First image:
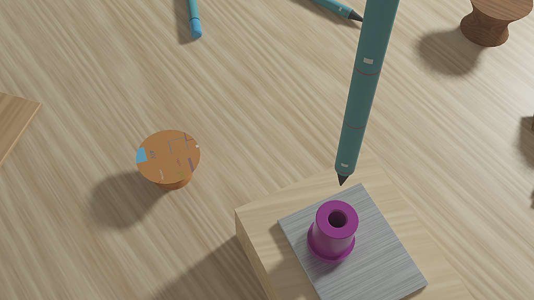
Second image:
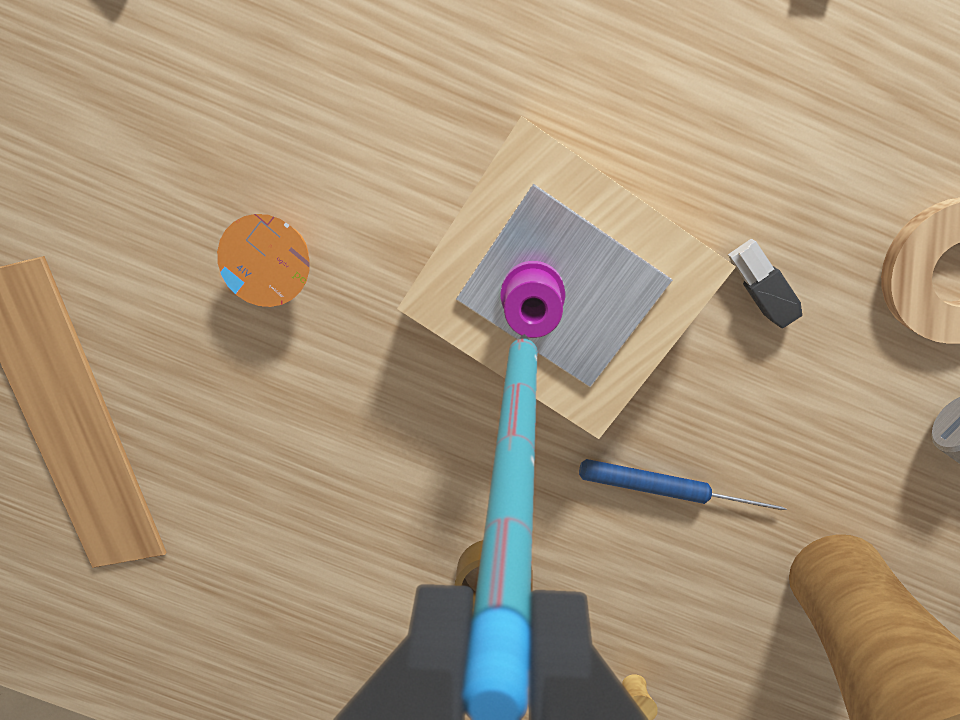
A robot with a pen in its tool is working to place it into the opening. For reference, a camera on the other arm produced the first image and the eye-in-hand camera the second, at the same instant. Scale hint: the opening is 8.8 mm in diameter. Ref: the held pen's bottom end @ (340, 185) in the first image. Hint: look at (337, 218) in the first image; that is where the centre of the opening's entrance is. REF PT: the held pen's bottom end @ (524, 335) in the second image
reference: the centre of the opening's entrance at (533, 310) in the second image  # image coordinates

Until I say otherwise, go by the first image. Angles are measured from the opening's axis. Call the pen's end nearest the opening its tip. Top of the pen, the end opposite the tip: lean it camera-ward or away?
Away
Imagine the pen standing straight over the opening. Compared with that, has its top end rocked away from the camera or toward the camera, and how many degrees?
Toward the camera, 2 degrees.
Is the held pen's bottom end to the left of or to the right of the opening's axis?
Left
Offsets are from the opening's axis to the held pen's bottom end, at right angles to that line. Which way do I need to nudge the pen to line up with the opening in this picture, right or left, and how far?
Right, 3.1 mm
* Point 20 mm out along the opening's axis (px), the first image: (343, 200)
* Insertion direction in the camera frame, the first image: [-0.03, 0.53, 0.85]
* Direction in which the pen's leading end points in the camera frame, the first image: [0.01, 0.51, 0.86]
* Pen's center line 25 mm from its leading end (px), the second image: (522, 363)
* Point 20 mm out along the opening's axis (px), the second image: (534, 325)
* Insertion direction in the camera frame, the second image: [0.06, -0.31, 0.95]
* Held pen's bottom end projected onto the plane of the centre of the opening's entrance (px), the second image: (524, 310)
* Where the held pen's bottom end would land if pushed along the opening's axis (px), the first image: (331, 216)
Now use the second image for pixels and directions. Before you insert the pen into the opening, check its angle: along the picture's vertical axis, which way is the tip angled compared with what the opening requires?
Up
